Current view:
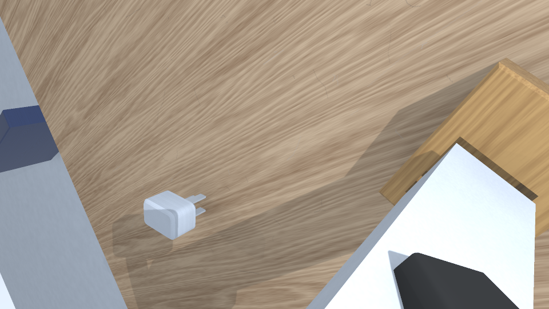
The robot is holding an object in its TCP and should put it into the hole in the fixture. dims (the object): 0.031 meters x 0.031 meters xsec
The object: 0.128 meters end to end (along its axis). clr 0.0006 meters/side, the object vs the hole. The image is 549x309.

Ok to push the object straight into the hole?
Yes. It's lined up and straight, so guide it straight in.

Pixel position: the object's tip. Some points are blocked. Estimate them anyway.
(462, 199)

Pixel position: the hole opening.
(465, 193)

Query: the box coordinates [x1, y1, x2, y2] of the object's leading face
[406, 146, 529, 249]

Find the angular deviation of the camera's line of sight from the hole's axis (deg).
21.9 degrees

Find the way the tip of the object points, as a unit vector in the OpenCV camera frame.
[0.58, -0.24, 0.77]

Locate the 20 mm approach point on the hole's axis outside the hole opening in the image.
(455, 213)

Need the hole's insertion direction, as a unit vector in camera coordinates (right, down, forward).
[0.58, -0.24, 0.78]

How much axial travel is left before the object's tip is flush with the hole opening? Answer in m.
0.0067 m

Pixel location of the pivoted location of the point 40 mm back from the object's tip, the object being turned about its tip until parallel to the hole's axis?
(438, 249)

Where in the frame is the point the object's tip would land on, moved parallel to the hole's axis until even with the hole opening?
(465, 193)
